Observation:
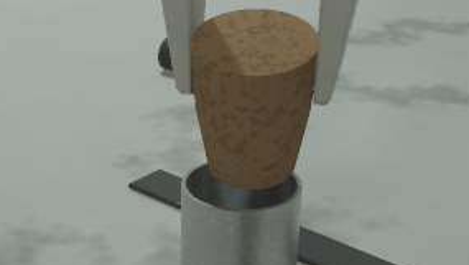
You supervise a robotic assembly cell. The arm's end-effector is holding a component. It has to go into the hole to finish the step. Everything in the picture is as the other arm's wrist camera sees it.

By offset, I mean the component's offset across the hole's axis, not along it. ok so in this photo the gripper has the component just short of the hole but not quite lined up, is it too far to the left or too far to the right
too far to the right
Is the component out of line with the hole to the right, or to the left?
right
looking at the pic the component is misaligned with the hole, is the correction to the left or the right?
to the left
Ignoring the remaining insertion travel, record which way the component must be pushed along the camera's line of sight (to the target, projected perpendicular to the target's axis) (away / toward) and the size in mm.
Toward, 1.9 mm
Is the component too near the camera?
No
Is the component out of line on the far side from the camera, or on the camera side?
On the far side from the camera, 1.9 mm.
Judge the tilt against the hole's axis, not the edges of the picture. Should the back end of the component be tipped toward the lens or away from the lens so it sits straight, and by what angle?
Away from the lens, 12°
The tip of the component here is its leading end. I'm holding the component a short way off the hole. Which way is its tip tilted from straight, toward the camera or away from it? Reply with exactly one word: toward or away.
away
